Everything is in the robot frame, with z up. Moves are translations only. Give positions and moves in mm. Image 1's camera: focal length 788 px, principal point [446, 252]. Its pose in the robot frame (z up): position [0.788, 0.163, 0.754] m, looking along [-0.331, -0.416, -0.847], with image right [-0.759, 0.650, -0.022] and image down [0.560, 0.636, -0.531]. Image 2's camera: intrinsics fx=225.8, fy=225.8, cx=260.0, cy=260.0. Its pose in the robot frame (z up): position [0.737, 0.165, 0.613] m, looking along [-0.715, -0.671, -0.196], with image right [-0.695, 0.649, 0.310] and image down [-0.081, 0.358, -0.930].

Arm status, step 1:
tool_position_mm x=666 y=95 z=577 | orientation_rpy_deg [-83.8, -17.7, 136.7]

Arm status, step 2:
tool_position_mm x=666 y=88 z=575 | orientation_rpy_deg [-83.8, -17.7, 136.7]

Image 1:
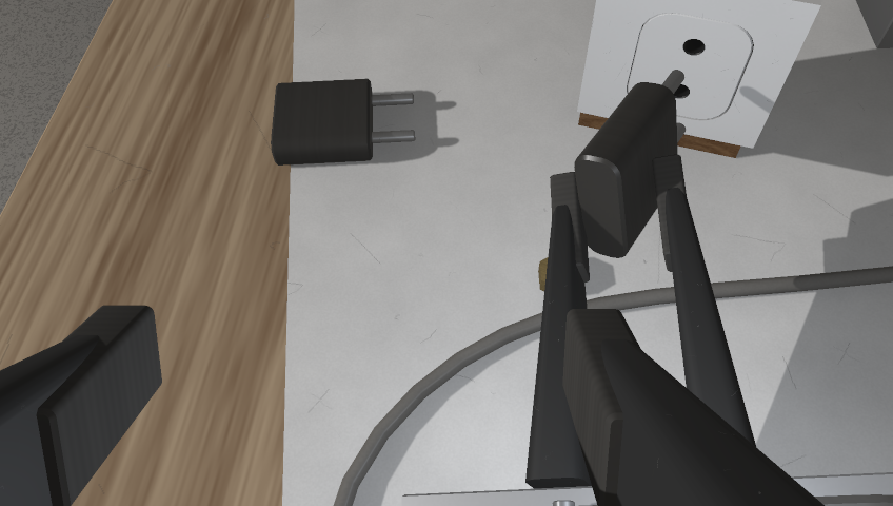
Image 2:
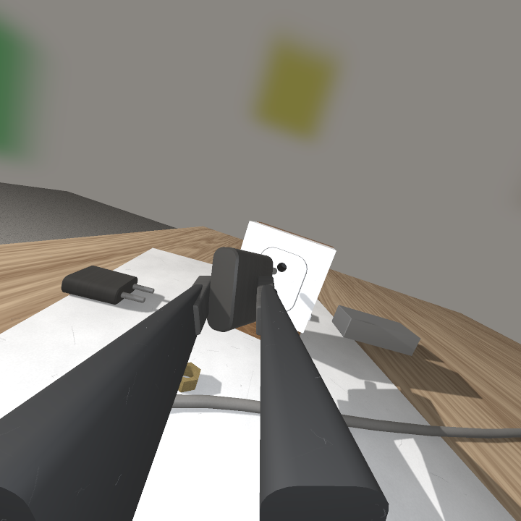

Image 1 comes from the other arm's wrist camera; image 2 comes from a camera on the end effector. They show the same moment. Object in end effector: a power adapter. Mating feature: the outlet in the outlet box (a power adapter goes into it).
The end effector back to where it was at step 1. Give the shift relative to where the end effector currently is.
x=0 y=7 z=2
